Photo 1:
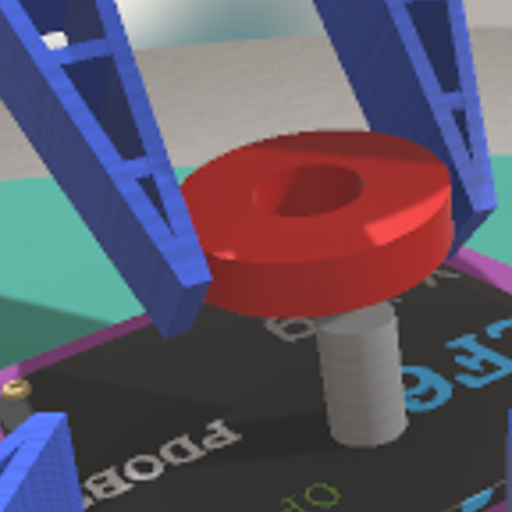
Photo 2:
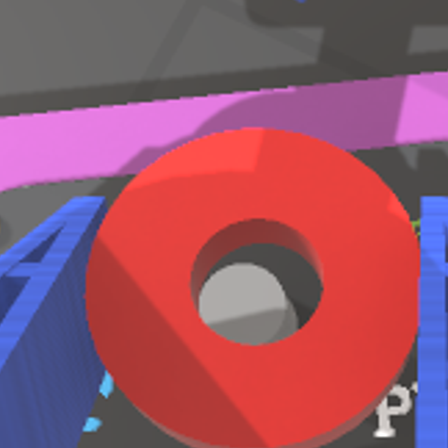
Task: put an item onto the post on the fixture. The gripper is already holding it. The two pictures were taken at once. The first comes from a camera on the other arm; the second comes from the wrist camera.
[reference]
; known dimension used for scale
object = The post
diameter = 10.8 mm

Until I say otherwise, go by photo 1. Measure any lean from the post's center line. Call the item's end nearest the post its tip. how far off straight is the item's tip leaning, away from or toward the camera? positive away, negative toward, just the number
+7.8°

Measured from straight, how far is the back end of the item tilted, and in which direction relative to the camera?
7.8°, toward the camera

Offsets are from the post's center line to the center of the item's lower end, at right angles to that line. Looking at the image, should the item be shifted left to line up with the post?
No

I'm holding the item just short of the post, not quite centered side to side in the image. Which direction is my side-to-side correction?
Rightward.
